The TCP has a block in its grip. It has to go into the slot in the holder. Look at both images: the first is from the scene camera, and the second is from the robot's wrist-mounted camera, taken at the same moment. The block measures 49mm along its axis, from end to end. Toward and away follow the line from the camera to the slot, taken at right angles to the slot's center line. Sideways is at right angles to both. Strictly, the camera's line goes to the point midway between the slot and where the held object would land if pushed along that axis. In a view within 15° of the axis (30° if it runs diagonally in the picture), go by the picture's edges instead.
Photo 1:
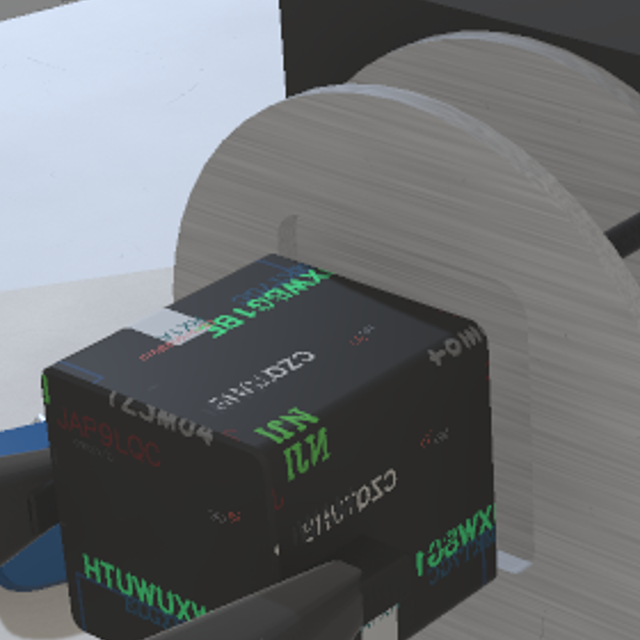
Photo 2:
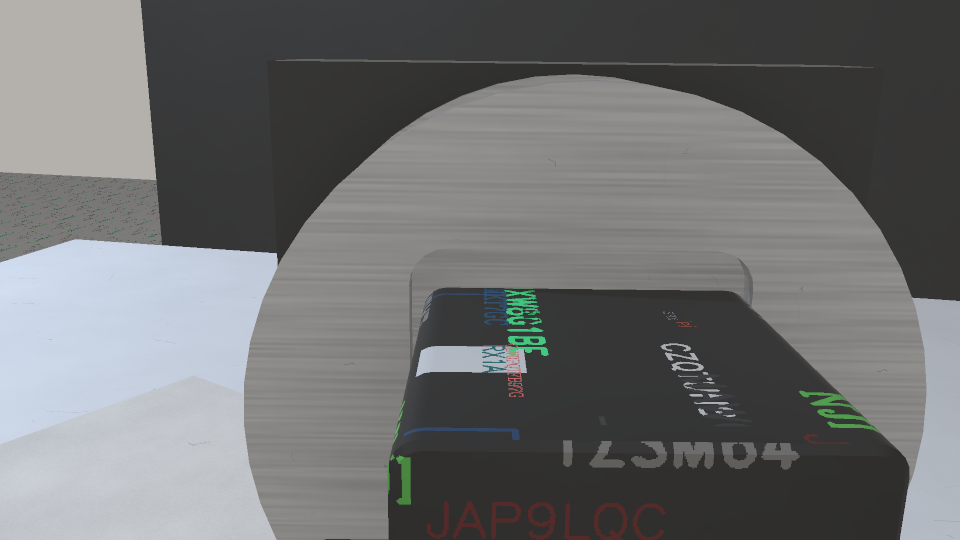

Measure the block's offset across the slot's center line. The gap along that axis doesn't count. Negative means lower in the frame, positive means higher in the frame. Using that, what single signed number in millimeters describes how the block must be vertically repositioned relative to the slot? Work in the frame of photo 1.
+1 mm

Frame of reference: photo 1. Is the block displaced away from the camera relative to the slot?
Yes
